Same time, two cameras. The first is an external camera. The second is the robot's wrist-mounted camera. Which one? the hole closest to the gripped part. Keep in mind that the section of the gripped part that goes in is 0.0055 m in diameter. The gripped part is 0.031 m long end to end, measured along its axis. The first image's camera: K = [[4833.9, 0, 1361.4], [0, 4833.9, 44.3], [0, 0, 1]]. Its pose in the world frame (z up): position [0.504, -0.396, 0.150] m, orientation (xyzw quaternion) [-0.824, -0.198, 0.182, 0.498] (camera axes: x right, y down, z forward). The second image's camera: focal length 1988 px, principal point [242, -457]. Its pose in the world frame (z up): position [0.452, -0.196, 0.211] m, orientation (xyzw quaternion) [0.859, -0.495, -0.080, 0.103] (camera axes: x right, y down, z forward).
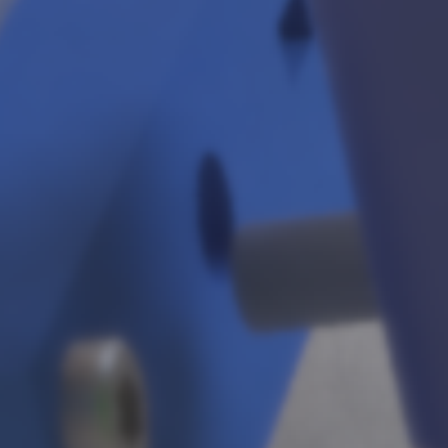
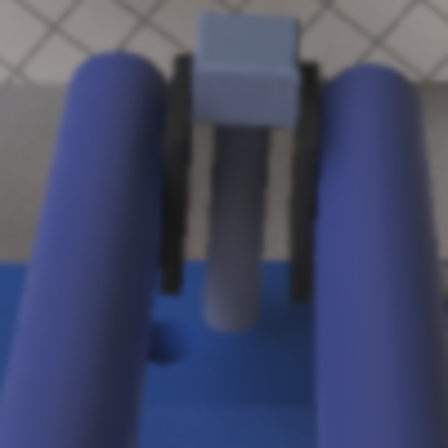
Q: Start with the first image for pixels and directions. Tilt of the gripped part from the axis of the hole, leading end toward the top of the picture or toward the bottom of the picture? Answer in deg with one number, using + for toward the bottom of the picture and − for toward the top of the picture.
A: 1
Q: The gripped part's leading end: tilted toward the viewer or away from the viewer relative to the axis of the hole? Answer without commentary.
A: away
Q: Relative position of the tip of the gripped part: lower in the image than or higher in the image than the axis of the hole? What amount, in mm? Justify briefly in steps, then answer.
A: Leading end at [252, 278], hole at [216, 219]
Gap along the axis ≈ 3.1 mm
Pushed straight in, it lands at [190, 284]
Its miss has a component of 62.8 px toward the bottom of the picture
Scale that way ≈ 20.17 px/mm
Offset = 62.8 / 20.17 = 3.1 mm
Final answer: lower, 3.1 mm
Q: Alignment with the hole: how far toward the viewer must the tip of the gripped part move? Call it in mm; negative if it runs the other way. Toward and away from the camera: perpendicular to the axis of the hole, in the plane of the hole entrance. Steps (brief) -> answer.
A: The first image: leading end at [252, 278], hole at [216, 219]
The second image: leading end at [231, 313], hole at [166, 341]
Let g be the gap along the axis, d the offset away from the first image's camera, and s the offset downward in the first image
s ≈ 3.1 mm
In the first image it looks 1.4 mm out along the axis: 0.96 g + 0.27 d = 1.4
In the second image it looks 6.5 mm across the axis (right is positive): -0.84 d + 0.54 s = 6.5
Solving: g = 3.1 mm, d = -5.7 mm
Final answer: -5.7
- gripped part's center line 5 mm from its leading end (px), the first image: [349, 267]
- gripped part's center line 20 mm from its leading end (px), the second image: [241, 139]
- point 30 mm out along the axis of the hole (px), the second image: [153, 67]
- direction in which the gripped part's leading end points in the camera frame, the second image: [-0.05, 0.95, 0.32]
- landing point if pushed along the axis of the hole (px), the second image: [232, 340]
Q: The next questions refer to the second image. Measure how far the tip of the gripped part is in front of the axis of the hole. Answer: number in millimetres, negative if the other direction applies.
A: 0.4
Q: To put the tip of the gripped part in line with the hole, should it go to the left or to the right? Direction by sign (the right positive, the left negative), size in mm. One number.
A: -6.5
